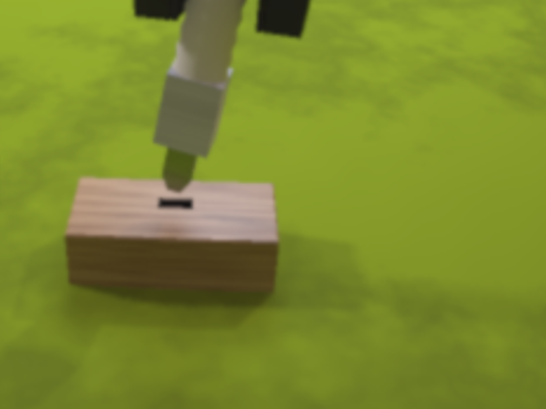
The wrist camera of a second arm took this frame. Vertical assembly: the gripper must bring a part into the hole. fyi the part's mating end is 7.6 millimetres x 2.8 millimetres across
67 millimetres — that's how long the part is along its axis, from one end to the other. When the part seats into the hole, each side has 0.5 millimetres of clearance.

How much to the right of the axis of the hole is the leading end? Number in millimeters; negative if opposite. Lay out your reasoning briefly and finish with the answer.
Leading end at [173, 190], hole at [175, 203]
Gap along the axis ≈ 6.3 mm
Pushed straight in, it lands at [173, 210]
Its miss has a component of 1.9 px to the left
Scale that way ≈ 3.79 px/mm
Offset = 1.9 / 3.79 = 0.5 mm
Answer: -0.5
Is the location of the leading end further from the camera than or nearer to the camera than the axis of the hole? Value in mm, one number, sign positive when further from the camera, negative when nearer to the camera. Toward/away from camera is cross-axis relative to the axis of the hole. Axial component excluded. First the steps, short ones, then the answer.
Leading end at [173, 190], hole at [175, 203]
Gap along the axis ≈ 6.3 mm
Pushed straight in, it lands at [173, 210]
Its miss has a component of 6.8 px nearer to the camera
Scale that way ≈ 2.21 px/mm
Offset = 6.8 / 2.21 = 3.1 mm
Answer: -3.1
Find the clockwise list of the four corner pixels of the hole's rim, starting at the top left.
[159, 198], [192, 199], [191, 208], [158, 207]
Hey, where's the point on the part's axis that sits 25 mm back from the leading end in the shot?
[192, 105]
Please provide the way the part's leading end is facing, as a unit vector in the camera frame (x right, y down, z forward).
[-0.18, 0.86, 0.48]
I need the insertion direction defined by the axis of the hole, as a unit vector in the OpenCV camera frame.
[-0.01, 0.85, 0.52]
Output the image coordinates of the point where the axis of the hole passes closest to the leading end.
[176, 183]
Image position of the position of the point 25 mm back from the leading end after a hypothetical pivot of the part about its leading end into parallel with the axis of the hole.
[174, 105]
